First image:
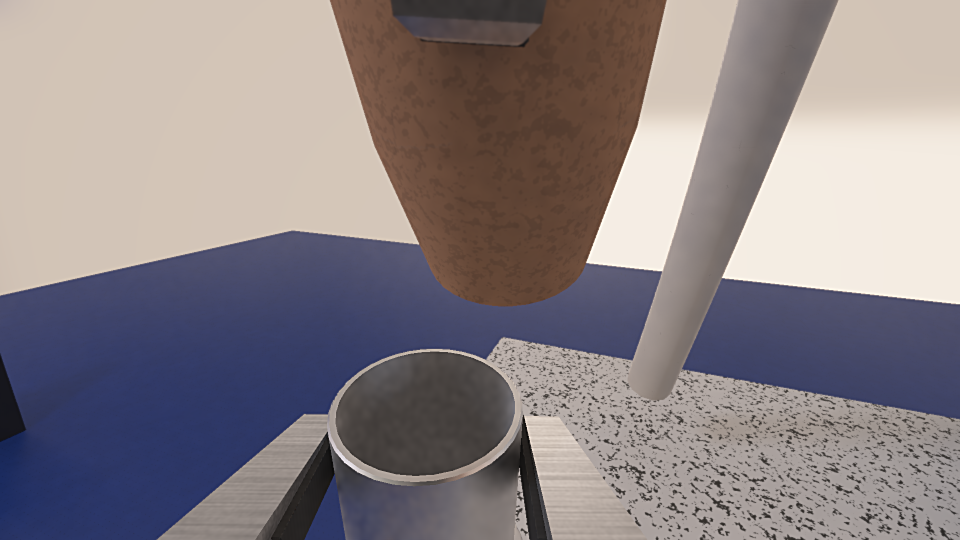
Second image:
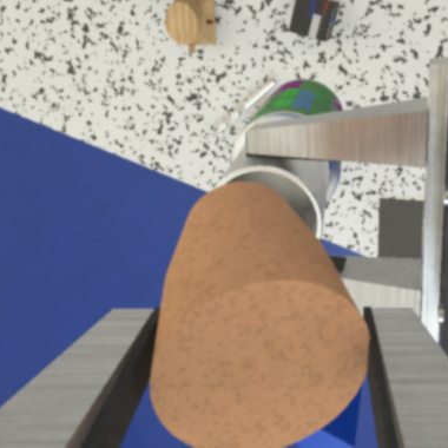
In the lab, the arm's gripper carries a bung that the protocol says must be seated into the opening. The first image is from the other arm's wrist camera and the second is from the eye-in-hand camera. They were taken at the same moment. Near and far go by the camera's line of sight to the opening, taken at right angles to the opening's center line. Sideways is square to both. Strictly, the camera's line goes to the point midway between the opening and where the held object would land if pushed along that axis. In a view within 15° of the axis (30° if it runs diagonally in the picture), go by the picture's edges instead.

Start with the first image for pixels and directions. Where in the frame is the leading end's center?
(506, 250)

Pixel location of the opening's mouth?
(427, 401)

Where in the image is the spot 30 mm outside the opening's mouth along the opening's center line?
(421, 253)

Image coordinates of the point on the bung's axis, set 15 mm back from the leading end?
(503, 162)

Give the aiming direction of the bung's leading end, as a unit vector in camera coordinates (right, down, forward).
[0.07, 0.75, 0.65]

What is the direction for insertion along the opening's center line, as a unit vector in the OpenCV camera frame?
[-0.02, 0.92, 0.39]

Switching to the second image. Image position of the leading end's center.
(239, 229)

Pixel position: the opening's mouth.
(263, 222)

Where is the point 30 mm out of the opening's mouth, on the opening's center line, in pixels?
(241, 278)

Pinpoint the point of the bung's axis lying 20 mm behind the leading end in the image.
(250, 283)

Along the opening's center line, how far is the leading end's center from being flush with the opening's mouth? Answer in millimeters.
31 mm

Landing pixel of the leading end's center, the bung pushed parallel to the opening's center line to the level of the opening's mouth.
(263, 180)

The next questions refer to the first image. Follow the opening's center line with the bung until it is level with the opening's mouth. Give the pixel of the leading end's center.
(500, 405)

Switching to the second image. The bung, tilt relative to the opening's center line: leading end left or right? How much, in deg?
19° left

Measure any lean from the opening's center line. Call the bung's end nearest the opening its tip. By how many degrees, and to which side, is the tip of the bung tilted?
19° to the left

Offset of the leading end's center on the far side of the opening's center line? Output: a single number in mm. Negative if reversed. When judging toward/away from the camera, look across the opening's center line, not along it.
-13

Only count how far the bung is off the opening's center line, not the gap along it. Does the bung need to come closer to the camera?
No.

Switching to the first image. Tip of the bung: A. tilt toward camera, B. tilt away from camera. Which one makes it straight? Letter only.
A

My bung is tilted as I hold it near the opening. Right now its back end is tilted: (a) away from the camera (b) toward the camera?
b
